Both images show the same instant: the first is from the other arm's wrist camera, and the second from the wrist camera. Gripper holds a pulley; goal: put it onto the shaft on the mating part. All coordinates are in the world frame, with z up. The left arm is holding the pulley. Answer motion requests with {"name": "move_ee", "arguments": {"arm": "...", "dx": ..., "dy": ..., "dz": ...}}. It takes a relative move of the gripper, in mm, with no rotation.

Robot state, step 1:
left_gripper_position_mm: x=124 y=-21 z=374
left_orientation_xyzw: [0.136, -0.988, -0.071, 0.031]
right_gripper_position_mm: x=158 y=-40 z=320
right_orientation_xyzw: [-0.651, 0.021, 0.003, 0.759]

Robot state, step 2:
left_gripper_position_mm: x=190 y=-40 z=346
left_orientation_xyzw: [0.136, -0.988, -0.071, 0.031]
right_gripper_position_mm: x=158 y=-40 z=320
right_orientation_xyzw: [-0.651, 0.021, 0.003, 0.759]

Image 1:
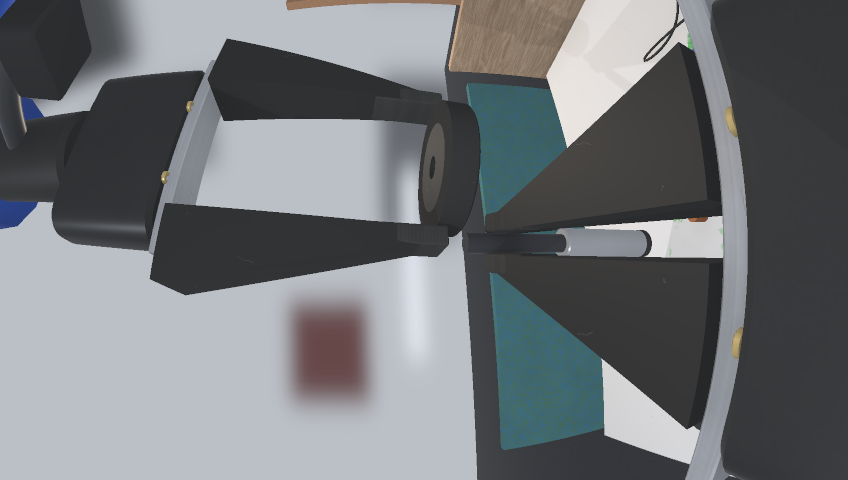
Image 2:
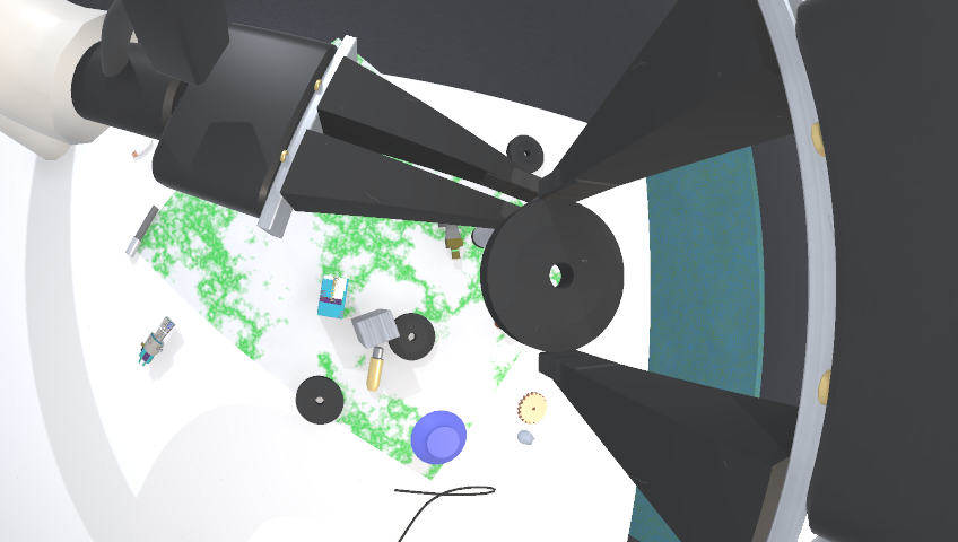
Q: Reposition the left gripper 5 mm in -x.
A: {"name": "move_ee", "arguments": {"arm": "left", "dx": -5, "dy": 0, "dz": 0}}
